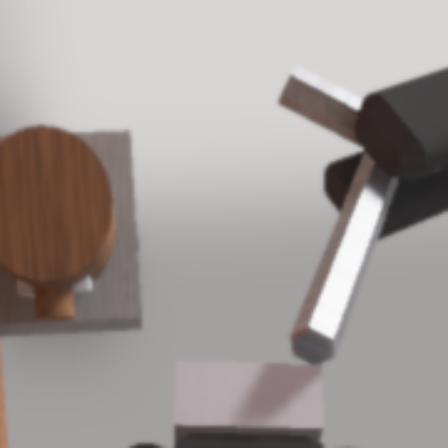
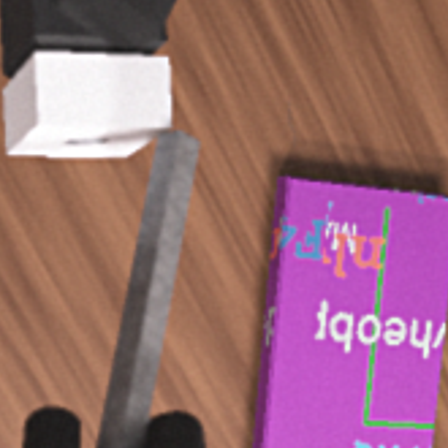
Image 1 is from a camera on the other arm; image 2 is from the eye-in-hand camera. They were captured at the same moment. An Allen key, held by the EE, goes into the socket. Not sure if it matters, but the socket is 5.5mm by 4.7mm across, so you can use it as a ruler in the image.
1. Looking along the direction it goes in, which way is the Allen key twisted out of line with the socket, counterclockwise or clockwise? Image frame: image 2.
It's twisted 16° counterclockwise out of line.
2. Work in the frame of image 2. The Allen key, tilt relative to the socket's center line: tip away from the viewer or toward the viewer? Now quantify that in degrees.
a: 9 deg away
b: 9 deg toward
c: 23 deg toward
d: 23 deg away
d
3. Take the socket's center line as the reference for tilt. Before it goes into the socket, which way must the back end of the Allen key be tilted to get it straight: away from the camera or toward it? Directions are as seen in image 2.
The back end must be tilted 23° away from the camera.
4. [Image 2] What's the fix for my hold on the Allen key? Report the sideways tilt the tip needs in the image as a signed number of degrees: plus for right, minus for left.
-12°
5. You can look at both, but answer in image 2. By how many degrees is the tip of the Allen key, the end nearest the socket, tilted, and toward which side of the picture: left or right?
12° to the right
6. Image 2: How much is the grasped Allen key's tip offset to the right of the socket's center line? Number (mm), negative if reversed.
9.8
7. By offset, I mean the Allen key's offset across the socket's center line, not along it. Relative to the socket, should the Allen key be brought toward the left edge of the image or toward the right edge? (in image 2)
It should be brought toward the left edge.
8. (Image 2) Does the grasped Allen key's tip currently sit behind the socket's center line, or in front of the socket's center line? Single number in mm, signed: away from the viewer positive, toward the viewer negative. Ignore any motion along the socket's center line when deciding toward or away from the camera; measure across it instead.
-3.2
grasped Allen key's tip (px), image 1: (311, 348)
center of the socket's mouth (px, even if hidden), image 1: (245, 395)
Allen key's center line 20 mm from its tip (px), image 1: (353, 240)
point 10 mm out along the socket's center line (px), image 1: (245, 315)
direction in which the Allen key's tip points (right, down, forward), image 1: [-0.30, 0.70, -0.64]
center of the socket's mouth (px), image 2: (85, 141)
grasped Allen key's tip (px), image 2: (178, 142)
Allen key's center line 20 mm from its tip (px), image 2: (145, 311)
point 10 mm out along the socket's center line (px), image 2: (90, 235)
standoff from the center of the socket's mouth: 1.2 mm
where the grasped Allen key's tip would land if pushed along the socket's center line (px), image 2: (177, 130)
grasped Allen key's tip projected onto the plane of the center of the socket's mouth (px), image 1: (311, 359)
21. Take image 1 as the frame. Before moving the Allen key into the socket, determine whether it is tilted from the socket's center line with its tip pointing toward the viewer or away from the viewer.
toward
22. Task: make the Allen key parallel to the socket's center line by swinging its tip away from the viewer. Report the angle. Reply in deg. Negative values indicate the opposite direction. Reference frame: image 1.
22
